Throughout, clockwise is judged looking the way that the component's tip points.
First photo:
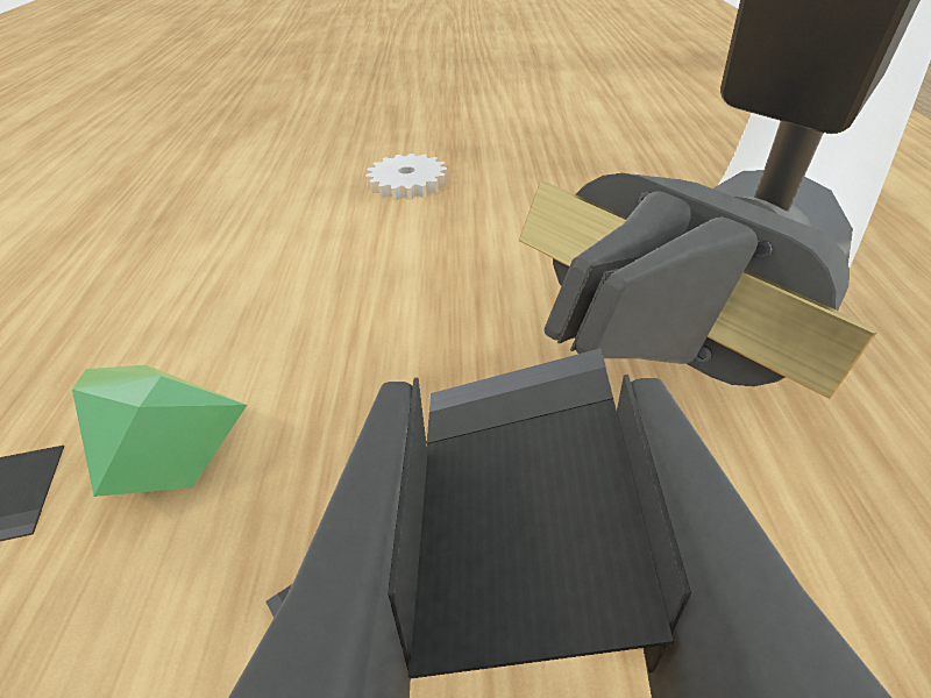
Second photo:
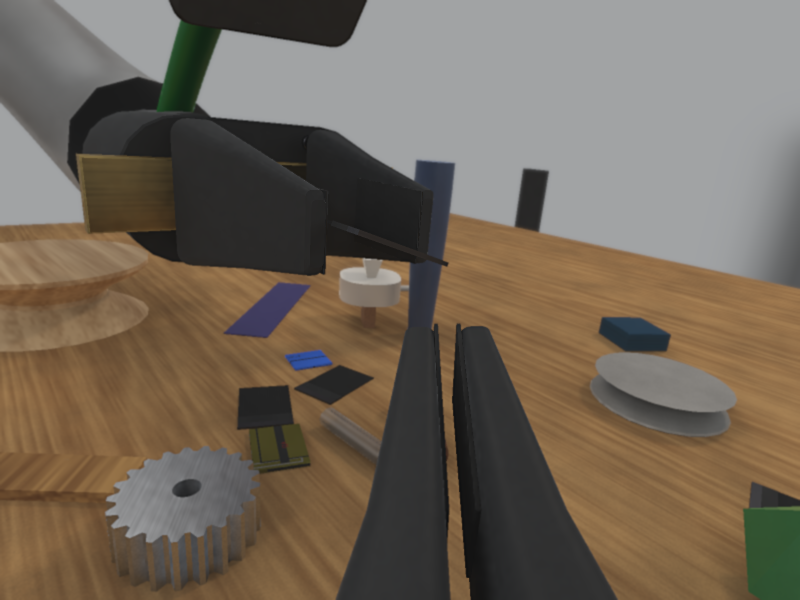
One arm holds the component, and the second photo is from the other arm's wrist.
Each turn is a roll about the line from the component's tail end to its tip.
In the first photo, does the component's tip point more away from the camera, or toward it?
Away

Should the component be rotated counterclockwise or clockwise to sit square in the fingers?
Clockwise

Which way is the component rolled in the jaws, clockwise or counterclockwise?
Counterclockwise
